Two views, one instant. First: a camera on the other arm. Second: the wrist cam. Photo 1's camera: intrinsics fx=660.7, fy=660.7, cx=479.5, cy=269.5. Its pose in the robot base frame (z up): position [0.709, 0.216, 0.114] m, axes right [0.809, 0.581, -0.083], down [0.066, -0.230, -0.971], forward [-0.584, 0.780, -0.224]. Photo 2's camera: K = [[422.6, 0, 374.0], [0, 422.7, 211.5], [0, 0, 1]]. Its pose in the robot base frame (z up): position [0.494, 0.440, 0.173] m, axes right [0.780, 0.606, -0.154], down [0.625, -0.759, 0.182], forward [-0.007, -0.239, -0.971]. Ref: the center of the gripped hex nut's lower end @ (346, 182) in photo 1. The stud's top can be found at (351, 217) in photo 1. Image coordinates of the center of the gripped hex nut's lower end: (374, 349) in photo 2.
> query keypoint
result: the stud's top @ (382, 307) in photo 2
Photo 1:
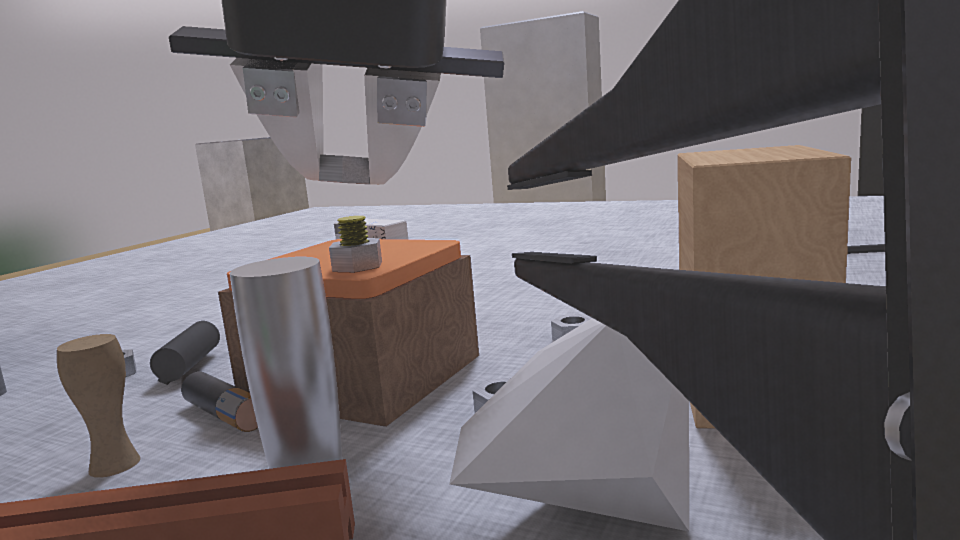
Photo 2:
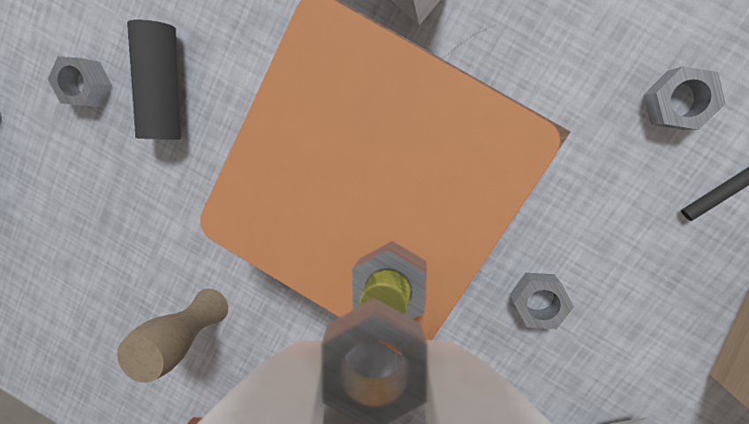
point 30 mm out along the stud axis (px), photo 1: (341, 142)
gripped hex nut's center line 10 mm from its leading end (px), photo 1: (347, 157)
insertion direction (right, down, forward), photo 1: [0.08, 0.97, 0.22]
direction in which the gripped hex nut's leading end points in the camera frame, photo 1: [-0.07, 0.99, 0.13]
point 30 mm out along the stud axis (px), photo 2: (358, 378)
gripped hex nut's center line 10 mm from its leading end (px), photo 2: (374, 373)
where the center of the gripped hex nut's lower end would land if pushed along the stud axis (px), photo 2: (383, 319)
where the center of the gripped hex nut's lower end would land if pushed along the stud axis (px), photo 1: (350, 218)
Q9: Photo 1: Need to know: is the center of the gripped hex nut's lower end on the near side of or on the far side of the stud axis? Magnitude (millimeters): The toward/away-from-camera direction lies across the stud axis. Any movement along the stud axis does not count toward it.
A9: near side, 3.2 mm
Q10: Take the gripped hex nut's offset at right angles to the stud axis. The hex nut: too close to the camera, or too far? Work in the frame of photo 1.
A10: Too close
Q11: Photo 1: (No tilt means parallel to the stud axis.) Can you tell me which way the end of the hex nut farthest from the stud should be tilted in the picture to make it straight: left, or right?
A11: Left
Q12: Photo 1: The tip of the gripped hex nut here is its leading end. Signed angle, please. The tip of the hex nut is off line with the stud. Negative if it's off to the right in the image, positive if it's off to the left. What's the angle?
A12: 10°
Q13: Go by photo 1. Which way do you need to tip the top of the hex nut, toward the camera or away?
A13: toward
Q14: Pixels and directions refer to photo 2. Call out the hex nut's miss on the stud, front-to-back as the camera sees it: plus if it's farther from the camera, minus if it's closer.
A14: +3.0 mm
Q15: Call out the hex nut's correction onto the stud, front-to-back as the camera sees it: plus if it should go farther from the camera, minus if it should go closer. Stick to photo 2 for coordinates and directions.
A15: -3.0 mm
